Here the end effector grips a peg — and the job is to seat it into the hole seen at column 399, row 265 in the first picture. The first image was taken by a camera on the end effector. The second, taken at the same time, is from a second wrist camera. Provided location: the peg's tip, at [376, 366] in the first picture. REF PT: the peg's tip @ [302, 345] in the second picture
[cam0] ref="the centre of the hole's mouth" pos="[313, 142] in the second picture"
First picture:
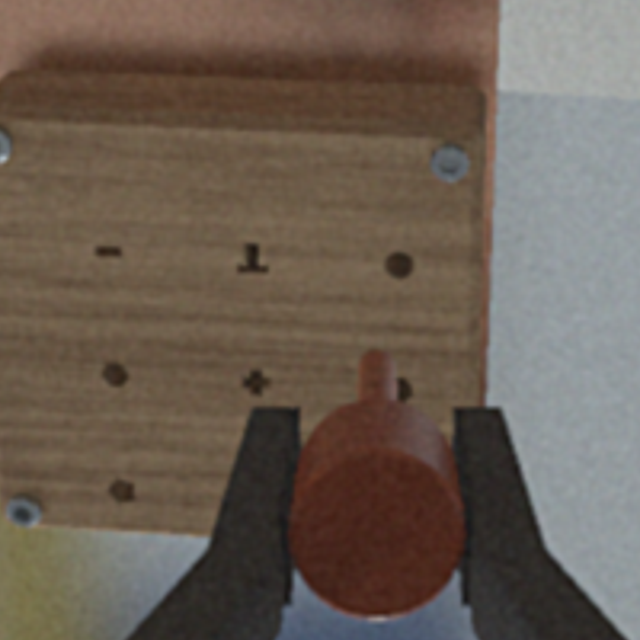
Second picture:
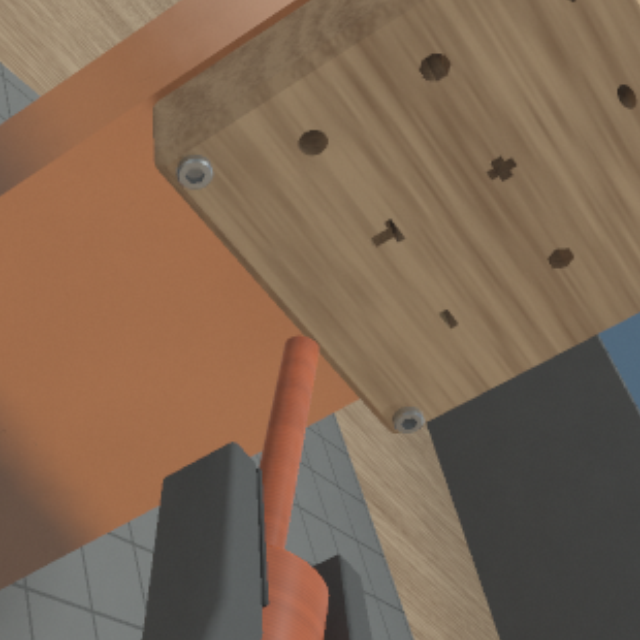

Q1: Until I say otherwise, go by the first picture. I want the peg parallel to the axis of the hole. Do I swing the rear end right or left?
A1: Left
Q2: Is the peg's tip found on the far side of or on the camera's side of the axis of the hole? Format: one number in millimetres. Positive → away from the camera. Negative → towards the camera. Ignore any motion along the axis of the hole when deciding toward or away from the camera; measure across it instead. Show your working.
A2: The first picture: tip at [376, 366], hole at [399, 265]
The second picture: tip at [302, 345], hole at [313, 142]
Let g be the gap along the axis, d the offset away from the first picture's camera, and s the offset to the right in the first picture
s ≈ -0.9 mm
In the first picture it looks 12.7 mm out along the axis: 0.46 g + 0.89 d = 12.7
In the second picture it looks 25.4 mm out along the axis: 0.53 g - 0.17 d - 0.83 s = 25.4
Solving: g = 43.8 mm, d = -8.4 mm
So: -8.4
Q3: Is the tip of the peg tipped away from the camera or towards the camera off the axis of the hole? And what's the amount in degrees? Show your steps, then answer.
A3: If it were straight, the peg would be seen about 32° from end-on
It's seen about 17° from end-on
Its rear end leans 32 - 17 = 15° towards the camera, so its tip points away from the camera
So: 15 deg away
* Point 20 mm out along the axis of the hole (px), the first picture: [389, 330]
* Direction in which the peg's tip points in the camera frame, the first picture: [0.00, -0.05, 1.00]
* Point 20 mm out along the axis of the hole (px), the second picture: [331, 212]
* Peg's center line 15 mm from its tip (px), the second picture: [285, 432]
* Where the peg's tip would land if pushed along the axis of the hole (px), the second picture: [268, 168]
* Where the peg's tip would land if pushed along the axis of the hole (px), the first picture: [402, 215]
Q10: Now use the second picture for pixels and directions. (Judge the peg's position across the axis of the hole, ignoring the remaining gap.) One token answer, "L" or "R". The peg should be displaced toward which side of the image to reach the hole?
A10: R
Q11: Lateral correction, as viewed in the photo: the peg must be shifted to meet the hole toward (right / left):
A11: Right
